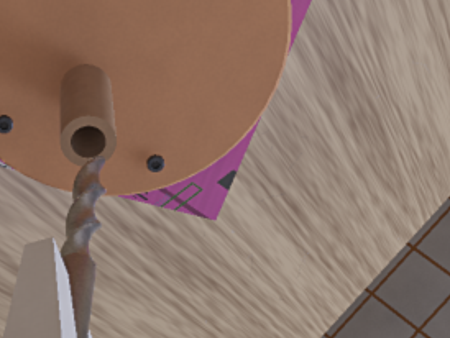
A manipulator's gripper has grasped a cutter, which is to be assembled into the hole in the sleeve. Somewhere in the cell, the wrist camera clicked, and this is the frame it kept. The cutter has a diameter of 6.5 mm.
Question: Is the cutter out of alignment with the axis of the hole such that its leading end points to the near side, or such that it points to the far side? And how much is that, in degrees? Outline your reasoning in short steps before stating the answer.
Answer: Leading end at (93, 168)
50 mm back along its center line: (74, 280)
If it were straight, that would be at (101, 315)
The difference has a component of 34.3 px to the near side
At about 5.08 px/mm, that's 34.3 / 5.08 = 6.8 mm
Its back end leans asin(6.8 / 50) = 8° that way, so its leading end points to the far side
=> 8 degrees to the far side

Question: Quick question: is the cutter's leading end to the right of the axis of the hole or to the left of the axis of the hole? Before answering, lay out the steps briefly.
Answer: Leading end at (93, 168), hole at (88, 142)
Gap along the axis ≈ 9.6 mm
Pushed straight in, it lands at (91, 145)
Its miss has a component of 3.3 px right
Scale that way ≈ 4.83 px/mm
Offset = 3.3 / 4.83 = 0.7 mm
=> Right

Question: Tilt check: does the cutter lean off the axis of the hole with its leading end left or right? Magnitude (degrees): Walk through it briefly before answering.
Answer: Leading end at (93, 168)
50 mm back along its center line: (74, 280)
If it were straight, that would be at (101, 315)
The difference has a component of 24.8 px left
At about 6.22 px/mm, that's 24.8 / 6.22 = 4.0 mm
Its back end leans asin(4.0 / 50) = 5° that way, so its leading end points right
=> 5 degrees right

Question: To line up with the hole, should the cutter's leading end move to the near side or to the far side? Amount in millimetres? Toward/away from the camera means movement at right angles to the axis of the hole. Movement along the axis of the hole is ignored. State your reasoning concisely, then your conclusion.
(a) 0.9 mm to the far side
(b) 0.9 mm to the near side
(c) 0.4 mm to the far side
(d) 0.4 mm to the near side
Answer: Leading end at (93, 168), hole at (88, 142)
Gap along the axis ≈ 9.6 mm
Pushed straight in, it lands at (91, 145)
Its miss has a component of 4.1 px to the far side
Scale that way ≈ 4.36 px/mm
Offset = 4.1 / 4.36 = 0.9 mm
=> b

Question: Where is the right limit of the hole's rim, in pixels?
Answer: (106, 140)

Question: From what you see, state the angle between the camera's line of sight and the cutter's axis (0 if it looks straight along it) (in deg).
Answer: 21

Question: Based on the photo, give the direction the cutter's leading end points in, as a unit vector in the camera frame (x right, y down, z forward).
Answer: [0.09, -0.49, 0.87]

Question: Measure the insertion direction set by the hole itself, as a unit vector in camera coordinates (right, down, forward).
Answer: [0.00, -0.60, 0.80]

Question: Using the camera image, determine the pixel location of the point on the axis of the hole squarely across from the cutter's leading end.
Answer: (89, 164)
